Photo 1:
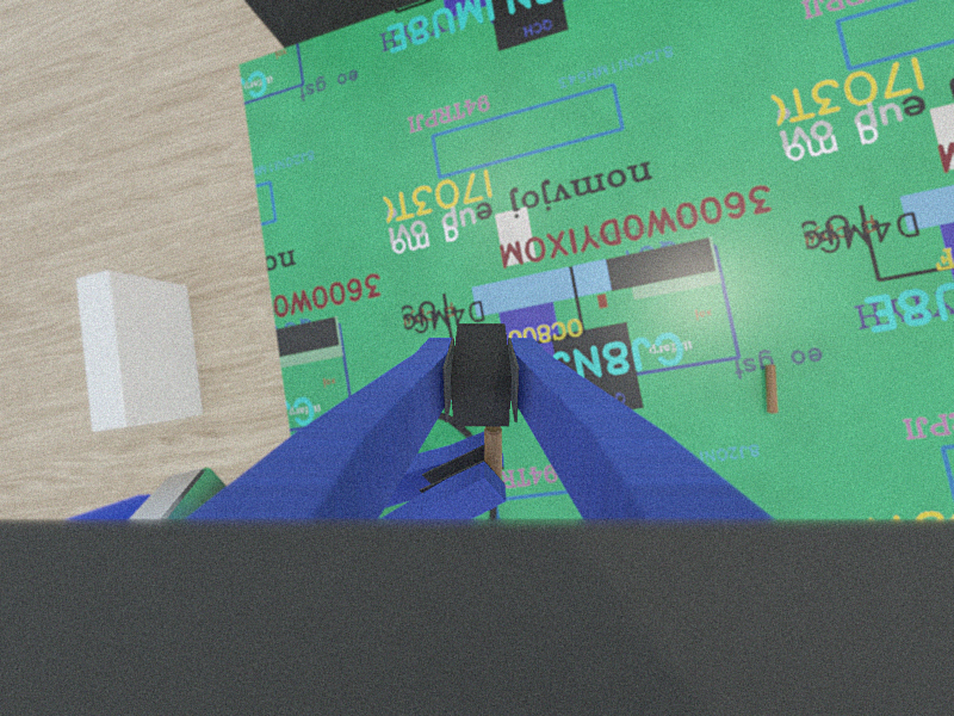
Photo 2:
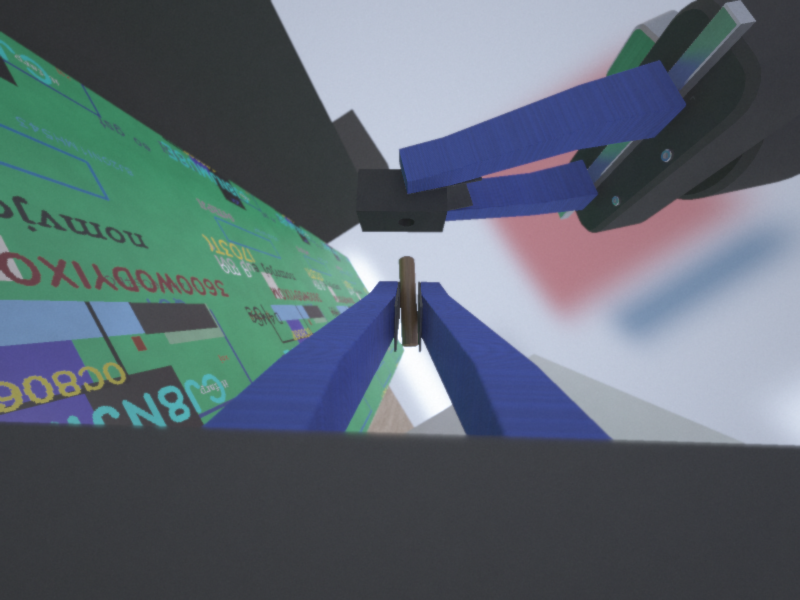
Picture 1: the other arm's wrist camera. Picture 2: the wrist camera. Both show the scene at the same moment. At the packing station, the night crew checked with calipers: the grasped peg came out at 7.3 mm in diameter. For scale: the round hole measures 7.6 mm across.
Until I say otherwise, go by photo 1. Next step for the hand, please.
Swing the grasped peg's rear end 2.5° farther from the camera, pivoting on its tip. Move the grasped peg 4.8 mm left. Then slide it straight in.
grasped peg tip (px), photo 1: [493, 427]
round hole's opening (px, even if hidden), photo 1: [481, 396]
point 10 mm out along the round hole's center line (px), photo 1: [481, 416]
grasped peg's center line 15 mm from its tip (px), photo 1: [493, 456]
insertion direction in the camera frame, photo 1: [0.00, -0.87, -0.49]
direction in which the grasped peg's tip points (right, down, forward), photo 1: [-0.02, -0.89, -0.45]
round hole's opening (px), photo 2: [406, 222]
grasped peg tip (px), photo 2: [406, 258]
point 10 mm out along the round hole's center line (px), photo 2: [406, 242]
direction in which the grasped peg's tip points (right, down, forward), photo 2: [-0.04, -0.96, 0.26]
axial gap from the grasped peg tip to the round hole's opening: 15.6 mm
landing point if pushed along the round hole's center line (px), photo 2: [406, 227]
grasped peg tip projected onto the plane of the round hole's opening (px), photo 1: [493, 396]
